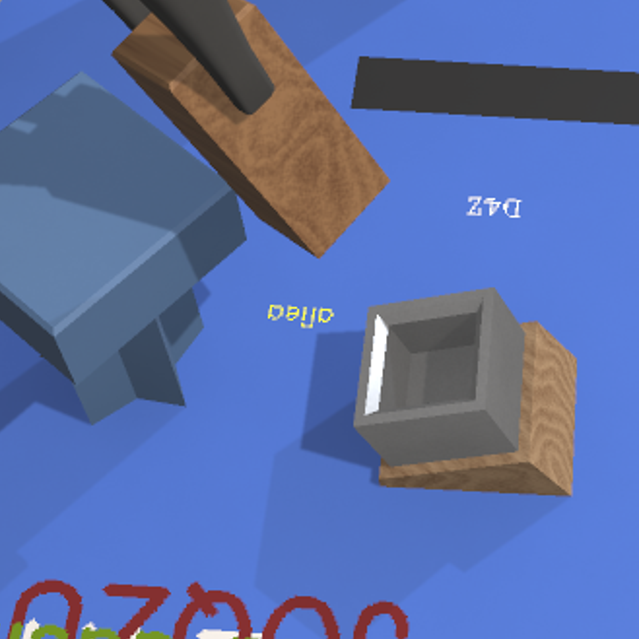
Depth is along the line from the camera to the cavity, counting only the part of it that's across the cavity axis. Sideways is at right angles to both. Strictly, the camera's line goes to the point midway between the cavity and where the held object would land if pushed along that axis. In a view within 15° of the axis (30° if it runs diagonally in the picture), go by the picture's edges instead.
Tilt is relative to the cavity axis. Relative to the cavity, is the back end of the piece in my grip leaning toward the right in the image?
No
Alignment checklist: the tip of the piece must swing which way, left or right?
left
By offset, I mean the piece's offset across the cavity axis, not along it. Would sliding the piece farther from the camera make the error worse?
Yes
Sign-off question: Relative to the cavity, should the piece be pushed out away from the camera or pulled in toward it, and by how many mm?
In toward the camera, 8 mm
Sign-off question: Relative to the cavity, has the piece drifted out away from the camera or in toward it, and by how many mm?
Out away from the camera, 8 mm
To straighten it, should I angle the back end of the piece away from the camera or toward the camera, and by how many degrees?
Toward the camera, 4 degrees
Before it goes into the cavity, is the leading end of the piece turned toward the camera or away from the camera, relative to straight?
toward
